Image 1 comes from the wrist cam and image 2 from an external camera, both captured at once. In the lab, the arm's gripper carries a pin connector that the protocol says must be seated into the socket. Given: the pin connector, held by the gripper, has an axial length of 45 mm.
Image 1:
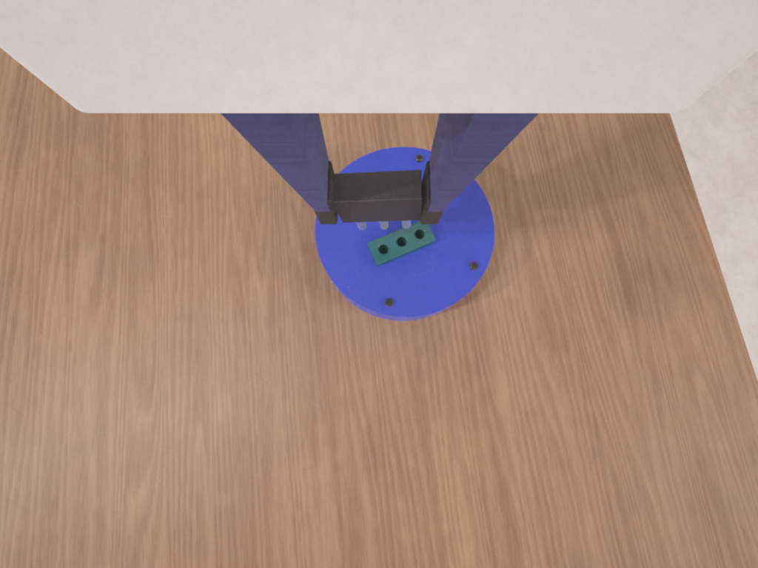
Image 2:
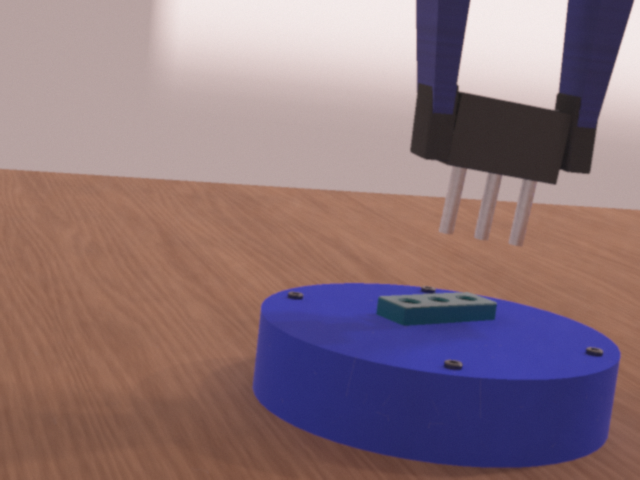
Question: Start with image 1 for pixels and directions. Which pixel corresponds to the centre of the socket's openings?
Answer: (401, 241)

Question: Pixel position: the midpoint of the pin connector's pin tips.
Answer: (384, 225)

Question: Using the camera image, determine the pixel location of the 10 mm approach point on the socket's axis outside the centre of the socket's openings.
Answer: (402, 235)

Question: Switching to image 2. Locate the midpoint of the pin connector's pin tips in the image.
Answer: (480, 238)

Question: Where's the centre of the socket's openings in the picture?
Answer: (438, 299)

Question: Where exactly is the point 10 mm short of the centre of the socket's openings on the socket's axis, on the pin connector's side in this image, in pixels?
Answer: (442, 269)

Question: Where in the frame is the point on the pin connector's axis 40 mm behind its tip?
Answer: (507, 116)

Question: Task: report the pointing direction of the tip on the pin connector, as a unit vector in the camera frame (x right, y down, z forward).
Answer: [-0.19, 0.97, 0.14]

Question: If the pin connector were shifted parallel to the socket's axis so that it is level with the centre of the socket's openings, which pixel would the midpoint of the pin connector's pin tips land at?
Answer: (472, 302)

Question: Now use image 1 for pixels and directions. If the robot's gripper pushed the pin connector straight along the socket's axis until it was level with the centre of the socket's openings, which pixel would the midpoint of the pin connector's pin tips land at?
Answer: (383, 238)

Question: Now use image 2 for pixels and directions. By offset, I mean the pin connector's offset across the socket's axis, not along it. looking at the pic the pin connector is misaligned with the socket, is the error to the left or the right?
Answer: to the right

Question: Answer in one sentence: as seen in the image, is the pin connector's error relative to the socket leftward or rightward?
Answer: Its error is rightward.

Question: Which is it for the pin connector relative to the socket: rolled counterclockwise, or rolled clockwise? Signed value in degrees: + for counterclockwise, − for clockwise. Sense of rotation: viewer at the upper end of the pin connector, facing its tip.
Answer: -24

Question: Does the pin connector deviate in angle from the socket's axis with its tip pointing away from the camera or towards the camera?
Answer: Towards

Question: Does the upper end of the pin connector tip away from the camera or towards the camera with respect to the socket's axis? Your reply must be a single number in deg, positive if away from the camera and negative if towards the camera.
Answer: 2

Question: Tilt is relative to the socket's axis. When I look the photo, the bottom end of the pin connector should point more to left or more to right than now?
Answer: right

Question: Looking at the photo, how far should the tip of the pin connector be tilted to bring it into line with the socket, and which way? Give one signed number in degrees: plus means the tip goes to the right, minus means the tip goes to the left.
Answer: 5°

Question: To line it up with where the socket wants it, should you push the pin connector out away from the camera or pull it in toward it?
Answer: Pull in

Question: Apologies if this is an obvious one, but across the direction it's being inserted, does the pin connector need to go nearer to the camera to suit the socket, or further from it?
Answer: nearer

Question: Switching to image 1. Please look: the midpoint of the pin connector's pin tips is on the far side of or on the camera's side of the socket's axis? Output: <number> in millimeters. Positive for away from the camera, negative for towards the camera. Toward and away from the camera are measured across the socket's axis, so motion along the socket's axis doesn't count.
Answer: 0.2
